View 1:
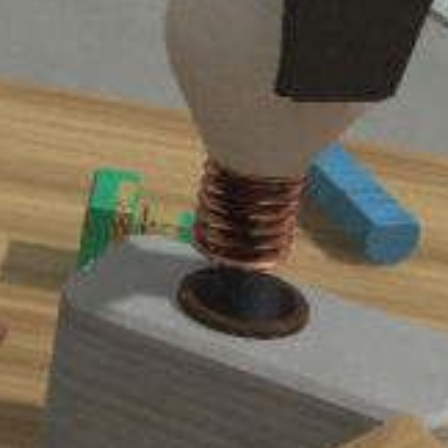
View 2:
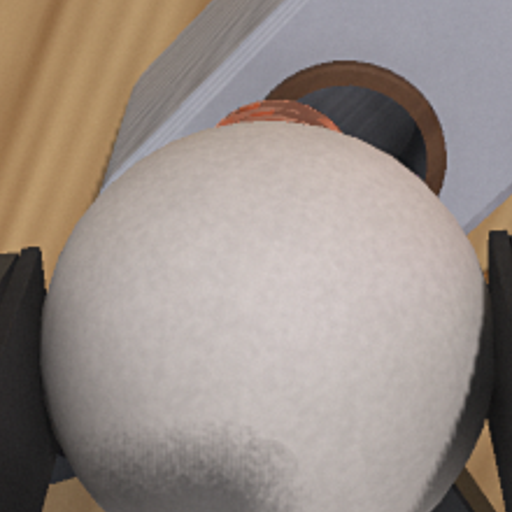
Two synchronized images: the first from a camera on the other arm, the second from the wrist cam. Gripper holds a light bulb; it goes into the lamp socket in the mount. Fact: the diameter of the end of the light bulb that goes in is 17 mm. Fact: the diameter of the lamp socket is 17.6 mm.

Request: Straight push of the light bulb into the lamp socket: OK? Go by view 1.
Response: No. Move the light bulb 2.3 mm to the right and 6.8 mm toward the viewer. Then push it straight in.
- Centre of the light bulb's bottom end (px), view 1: (239, 249)
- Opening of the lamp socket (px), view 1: (244, 296)
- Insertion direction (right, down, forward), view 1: [-0.17, 0.91, 0.38]
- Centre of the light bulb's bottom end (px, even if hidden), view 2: (276, 173)
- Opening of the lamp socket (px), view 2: (345, 164)
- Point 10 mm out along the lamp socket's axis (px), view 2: (347, 200)
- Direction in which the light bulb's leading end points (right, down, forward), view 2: [0.00, -0.42, 0.91]
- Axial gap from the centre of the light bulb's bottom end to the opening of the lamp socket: 4.8 mm
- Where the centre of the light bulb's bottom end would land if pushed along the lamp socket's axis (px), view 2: (277, 156)
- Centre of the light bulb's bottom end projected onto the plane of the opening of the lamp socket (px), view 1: (234, 275)
